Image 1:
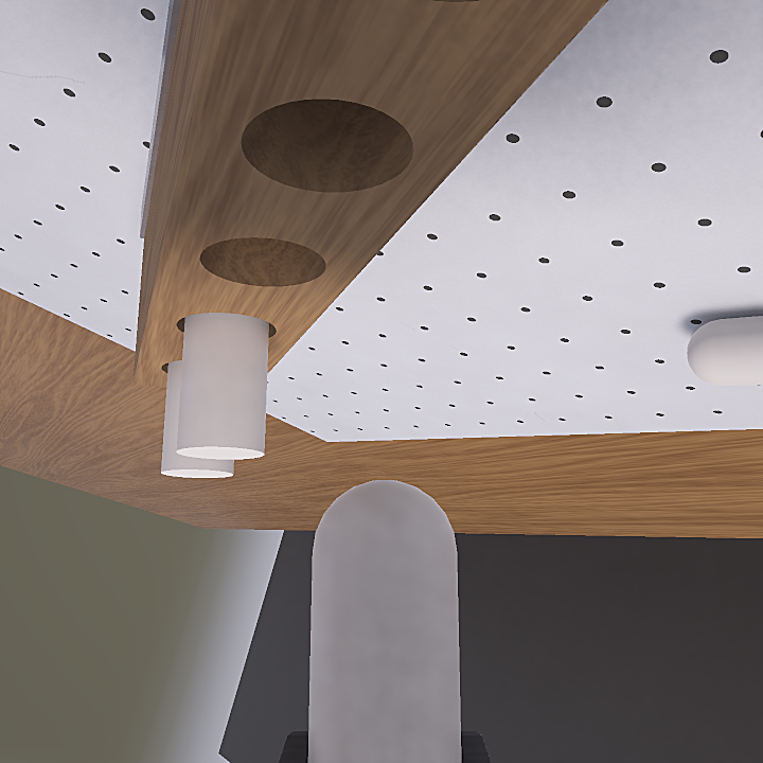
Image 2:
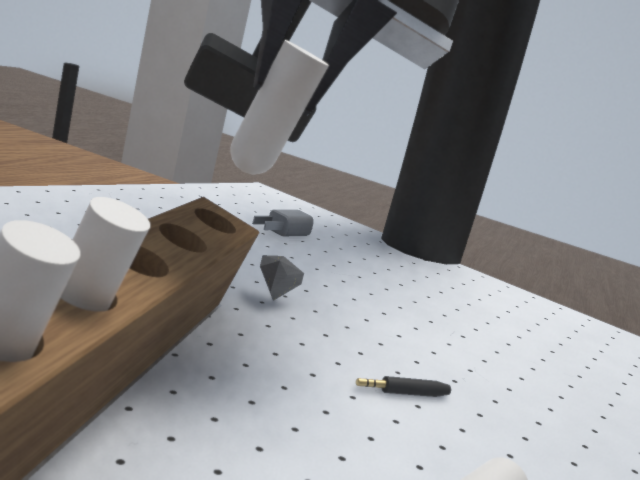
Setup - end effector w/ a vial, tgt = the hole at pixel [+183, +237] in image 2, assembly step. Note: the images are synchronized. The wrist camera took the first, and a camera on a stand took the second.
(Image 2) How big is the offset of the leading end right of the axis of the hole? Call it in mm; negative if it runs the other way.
8.5
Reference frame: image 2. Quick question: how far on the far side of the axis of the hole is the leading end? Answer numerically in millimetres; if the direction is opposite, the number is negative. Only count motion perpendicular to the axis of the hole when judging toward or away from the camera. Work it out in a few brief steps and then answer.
Image 2: leading end at x=243, y=170, hole at x=183, y=237
Image 1: leading end at x=384, y=481, hole at x=328, y=150
Let g be the gap along the axis, d the offset away from image 2's camera, and s the offset to the right in image 2
s ≈ 8.5 mm
In image 2 it looks 33.3 mm out along the axis: 0.93 g + 0.37 d - 0.01 s = 33.3
In image 1 it looks 39.9 mm out along the axis: 0.86 g - 0.51 d + 0.02 s = 39.9
Solving: g = 40.0 mm, d = -10.4 mm
Answer: -10.4
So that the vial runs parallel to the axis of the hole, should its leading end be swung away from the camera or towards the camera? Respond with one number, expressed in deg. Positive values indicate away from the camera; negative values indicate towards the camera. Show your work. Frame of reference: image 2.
If it were straight, the vial would be seen about 76° from end-on
It's seen about 76° from end-on
Its tail end leans 76 - 76 = 0°
Answer: 0
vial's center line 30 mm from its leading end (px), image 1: x=384, y=733
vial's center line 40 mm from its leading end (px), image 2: x=293, y=77
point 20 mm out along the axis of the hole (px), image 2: x=204, y=196
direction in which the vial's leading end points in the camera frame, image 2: [-0.49, 0.82, 0.28]
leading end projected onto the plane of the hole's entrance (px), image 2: x=197, y=256
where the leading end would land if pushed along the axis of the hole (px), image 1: x=384, y=195
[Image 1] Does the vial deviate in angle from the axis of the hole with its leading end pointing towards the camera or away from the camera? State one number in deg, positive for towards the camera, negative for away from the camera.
0
